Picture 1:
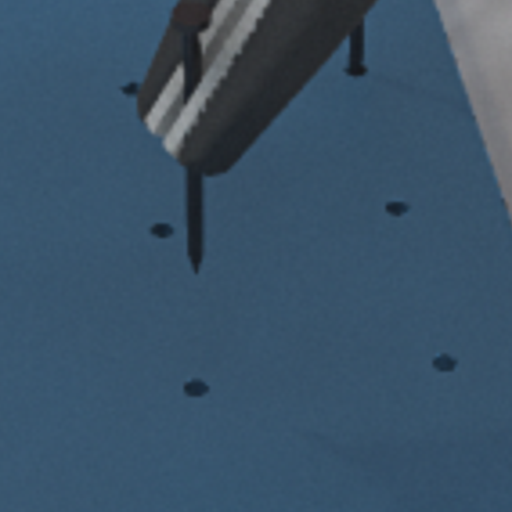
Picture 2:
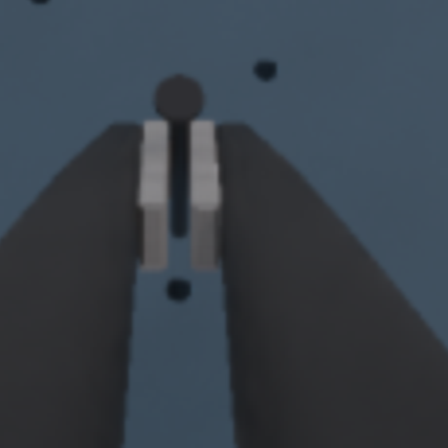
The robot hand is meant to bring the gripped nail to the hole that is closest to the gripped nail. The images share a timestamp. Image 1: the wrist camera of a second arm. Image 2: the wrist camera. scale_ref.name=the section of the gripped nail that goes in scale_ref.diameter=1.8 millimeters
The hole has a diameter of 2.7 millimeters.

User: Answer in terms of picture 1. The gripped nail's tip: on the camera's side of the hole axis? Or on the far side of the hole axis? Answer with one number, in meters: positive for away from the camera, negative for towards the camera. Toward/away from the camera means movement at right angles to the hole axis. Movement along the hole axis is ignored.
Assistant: 0.0001
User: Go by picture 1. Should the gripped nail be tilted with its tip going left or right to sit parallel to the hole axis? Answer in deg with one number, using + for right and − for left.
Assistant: 0
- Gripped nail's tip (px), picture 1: (196, 272)
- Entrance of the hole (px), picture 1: (196, 387)
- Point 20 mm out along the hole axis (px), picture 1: (193, 242)
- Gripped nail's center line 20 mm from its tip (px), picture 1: (193, 115)
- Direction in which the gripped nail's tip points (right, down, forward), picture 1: [-0.02, 0.68, 0.73]
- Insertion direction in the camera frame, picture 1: [-0.02, 0.68, 0.73]
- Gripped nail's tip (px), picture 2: (179, 239)
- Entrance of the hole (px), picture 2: (178, 289)
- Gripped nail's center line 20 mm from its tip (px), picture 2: (179, 156)
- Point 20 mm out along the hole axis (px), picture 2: (179, 220)
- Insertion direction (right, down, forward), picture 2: [0.00, 0.46, 0.89]
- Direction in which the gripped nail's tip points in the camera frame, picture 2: [0.00, 0.46, 0.89]
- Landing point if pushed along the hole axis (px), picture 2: (178, 292)
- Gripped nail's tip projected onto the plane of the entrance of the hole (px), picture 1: (198, 386)
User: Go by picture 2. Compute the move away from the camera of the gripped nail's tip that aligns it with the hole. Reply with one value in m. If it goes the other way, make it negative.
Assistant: 0.0003
